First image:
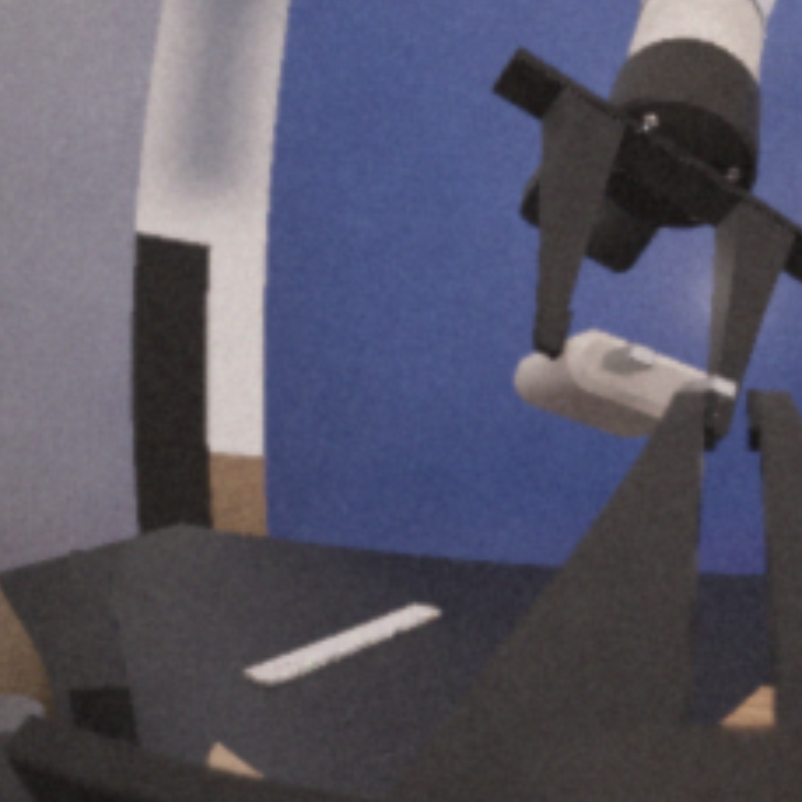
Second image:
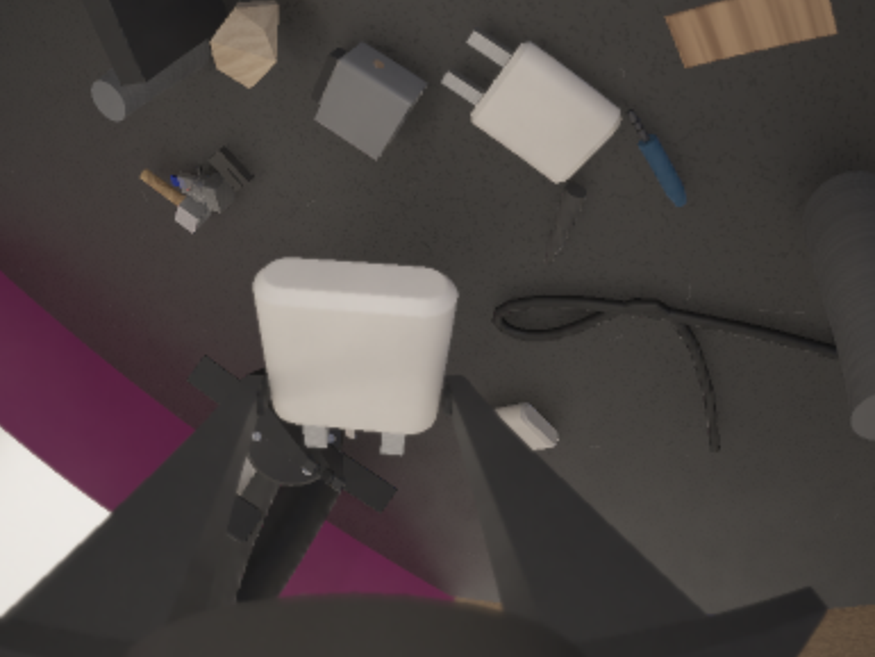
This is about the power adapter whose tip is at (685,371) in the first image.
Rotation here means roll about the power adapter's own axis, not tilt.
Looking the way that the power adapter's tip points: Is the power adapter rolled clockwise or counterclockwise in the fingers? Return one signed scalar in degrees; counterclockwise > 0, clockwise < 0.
-7

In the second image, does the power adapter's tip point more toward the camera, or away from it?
away

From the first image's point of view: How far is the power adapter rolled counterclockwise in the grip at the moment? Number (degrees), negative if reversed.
7
